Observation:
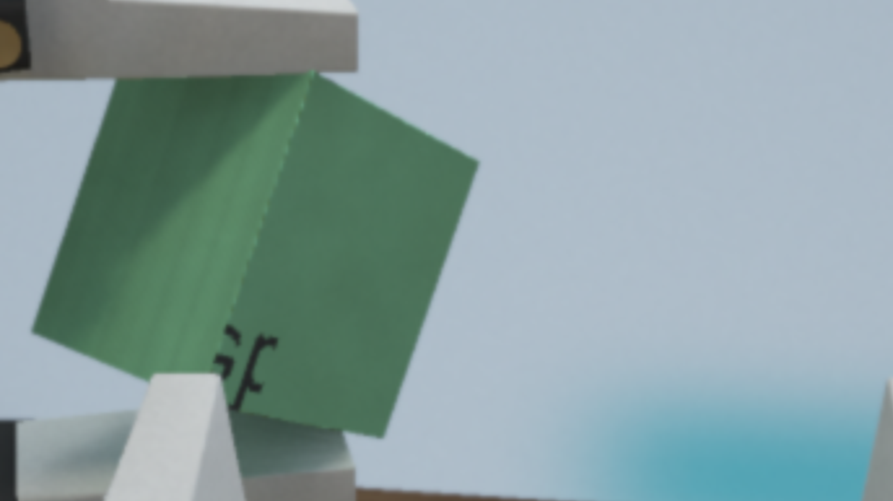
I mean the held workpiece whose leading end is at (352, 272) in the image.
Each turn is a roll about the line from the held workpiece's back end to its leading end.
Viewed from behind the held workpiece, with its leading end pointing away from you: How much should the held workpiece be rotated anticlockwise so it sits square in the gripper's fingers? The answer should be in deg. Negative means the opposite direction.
-30

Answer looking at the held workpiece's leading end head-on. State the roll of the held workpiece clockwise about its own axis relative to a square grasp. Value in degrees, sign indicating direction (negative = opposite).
30

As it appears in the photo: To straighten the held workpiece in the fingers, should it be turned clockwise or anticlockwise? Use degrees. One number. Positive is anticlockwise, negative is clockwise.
30

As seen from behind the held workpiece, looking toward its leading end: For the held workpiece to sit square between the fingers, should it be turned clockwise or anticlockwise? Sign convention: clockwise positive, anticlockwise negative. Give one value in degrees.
30
